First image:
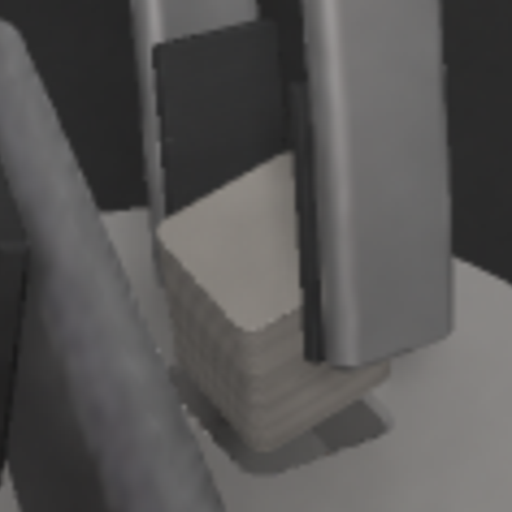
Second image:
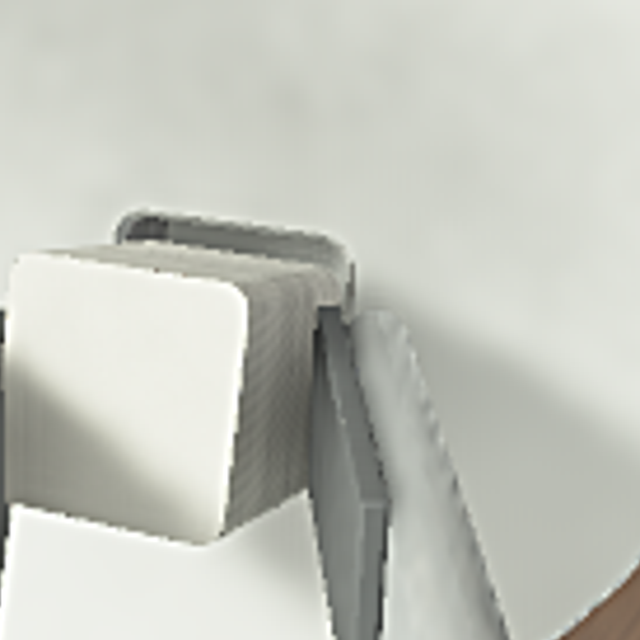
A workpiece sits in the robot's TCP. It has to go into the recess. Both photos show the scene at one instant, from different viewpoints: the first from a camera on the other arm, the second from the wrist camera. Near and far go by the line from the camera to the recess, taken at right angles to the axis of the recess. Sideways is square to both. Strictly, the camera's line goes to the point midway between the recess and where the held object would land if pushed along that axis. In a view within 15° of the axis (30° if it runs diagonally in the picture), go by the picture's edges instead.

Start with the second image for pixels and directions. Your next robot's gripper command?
Swing the workpiece's tail end 5° right and 17° down in the image, pivoting on its leading end. Shift the workpiece 1.0 mm left. Then push it straight in.
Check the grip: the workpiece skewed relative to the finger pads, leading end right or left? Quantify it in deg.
right, 23°
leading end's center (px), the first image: (282, 363)
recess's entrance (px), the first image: (278, 399)
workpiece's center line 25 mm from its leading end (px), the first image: (271, 247)
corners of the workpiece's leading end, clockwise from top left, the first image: (169, 351), (303, 273), (397, 374), (258, 458)
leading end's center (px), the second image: (221, 365)
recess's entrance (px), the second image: (228, 338)
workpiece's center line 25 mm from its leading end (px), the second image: (122, 394)
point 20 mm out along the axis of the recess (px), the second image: (167, 419)
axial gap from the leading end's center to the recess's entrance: 5.7 mm
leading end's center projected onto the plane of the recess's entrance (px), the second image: (237, 343)
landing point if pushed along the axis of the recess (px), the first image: (276, 393)
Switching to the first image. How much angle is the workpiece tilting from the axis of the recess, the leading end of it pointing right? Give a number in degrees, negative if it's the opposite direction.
10
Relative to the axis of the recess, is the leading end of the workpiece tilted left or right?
right
